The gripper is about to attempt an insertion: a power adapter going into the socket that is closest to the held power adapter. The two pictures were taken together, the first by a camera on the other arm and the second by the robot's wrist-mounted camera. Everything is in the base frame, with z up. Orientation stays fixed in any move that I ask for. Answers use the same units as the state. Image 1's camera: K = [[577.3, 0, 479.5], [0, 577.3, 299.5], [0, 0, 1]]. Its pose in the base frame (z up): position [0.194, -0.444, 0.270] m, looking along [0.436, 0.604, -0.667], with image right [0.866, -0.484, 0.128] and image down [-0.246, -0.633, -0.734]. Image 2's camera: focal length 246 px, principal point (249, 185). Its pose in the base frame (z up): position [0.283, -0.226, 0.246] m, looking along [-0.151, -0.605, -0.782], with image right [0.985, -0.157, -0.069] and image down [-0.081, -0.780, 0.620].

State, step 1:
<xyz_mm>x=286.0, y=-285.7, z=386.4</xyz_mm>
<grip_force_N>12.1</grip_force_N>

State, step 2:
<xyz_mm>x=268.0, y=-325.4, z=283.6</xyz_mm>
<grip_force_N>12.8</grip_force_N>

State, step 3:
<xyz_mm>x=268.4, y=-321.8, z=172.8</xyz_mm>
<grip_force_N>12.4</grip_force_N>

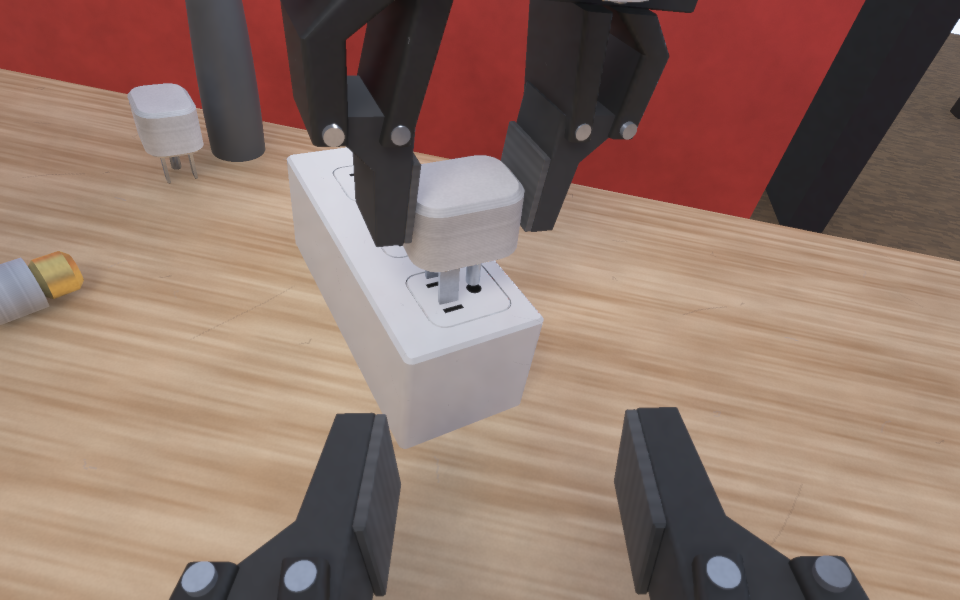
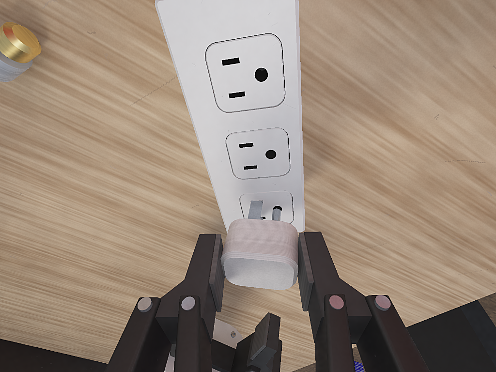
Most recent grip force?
12.4 N
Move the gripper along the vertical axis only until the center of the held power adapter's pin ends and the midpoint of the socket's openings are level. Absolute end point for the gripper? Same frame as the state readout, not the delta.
x=268.4, y=-321.8, z=171.0
